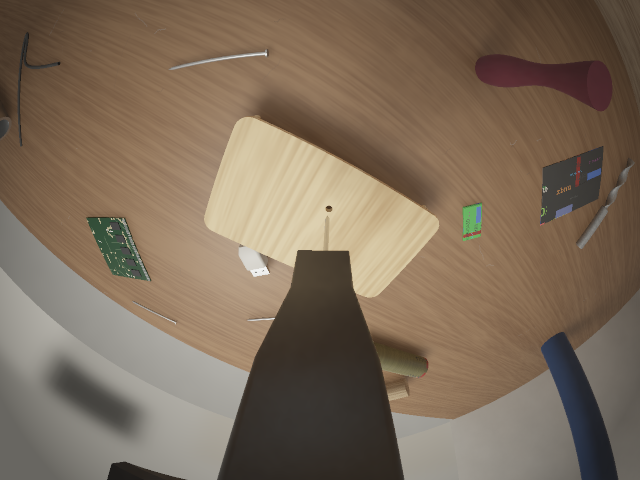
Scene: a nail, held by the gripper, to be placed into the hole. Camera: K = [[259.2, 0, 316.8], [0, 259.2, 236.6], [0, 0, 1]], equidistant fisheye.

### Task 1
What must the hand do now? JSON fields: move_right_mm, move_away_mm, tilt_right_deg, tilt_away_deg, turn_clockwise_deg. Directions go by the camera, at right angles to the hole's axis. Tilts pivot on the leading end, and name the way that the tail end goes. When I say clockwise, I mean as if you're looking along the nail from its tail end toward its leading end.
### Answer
{"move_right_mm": 0.6, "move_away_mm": 0.3, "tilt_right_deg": 0, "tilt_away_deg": 0, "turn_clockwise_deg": 0}
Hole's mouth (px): (328,208)
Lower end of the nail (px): (327,215)
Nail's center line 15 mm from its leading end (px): (326,231)
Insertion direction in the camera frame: [0.05, -0.56, 0.82]
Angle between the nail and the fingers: 1.4°
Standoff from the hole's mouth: 8.5 mm
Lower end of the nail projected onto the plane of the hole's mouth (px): (327,208)
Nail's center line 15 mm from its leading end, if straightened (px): (326,231)
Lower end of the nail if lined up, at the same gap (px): (328,216)
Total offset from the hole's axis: 0.6 mm
